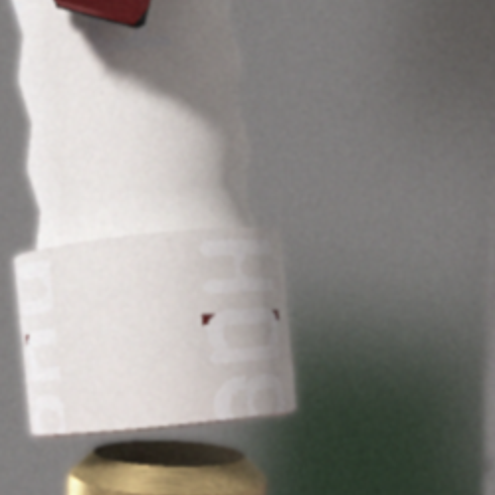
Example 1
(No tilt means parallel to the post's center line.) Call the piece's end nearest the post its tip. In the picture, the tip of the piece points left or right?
right

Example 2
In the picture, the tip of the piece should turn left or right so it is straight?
left

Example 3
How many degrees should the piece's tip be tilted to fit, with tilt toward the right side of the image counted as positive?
-7°

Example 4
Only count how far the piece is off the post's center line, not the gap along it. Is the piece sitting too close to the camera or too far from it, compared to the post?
Too far

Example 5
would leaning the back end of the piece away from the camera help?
no

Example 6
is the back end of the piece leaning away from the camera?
yes
